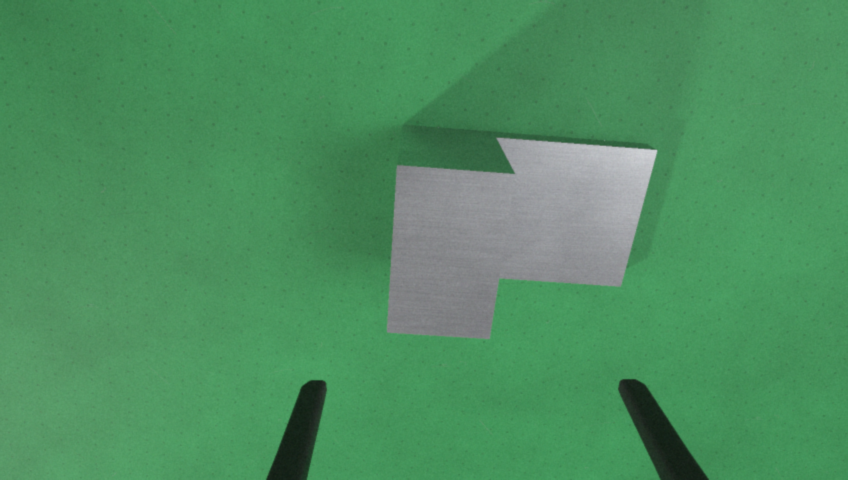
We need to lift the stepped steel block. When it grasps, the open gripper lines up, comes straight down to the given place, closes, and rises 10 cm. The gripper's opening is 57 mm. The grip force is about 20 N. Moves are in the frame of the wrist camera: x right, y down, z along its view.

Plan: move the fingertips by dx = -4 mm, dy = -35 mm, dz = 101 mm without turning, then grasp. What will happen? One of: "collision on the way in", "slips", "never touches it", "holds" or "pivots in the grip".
holds
